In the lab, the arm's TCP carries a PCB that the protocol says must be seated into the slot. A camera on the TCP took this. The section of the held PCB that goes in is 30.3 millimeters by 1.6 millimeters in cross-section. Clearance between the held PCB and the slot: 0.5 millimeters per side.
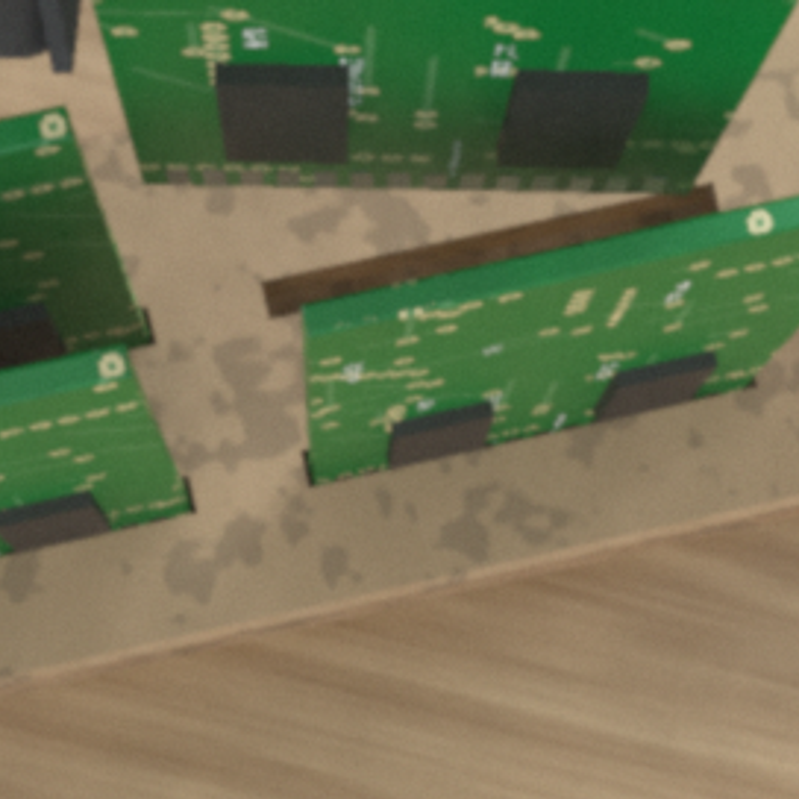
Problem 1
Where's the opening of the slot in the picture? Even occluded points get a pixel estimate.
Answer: x=492, y=250
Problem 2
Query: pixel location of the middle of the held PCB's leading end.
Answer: x=418, y=175
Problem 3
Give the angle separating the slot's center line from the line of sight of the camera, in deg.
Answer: 12
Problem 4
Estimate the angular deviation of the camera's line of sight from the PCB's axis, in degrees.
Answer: 13
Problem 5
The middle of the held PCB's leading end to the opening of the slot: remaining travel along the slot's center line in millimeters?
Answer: Can't tell exactly when looking along the axis: about 26 to 46 mm. A look from the side would settle it.
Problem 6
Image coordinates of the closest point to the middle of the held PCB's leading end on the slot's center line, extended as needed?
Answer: x=525, y=132
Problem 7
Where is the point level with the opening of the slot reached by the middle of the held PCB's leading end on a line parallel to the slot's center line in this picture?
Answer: x=403, y=286
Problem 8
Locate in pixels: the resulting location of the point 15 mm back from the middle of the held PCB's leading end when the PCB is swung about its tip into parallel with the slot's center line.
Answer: x=427, y=104
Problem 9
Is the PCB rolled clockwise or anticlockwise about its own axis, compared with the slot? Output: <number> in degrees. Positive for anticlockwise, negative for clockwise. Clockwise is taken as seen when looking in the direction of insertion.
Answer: -13
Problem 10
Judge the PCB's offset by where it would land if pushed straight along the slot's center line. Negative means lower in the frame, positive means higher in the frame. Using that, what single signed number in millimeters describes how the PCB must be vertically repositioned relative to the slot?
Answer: +2.5 mm
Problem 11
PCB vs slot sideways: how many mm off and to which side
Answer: 6.0 mm, left
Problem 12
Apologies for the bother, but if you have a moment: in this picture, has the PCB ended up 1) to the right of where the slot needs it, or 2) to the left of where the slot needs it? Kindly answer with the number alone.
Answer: 2
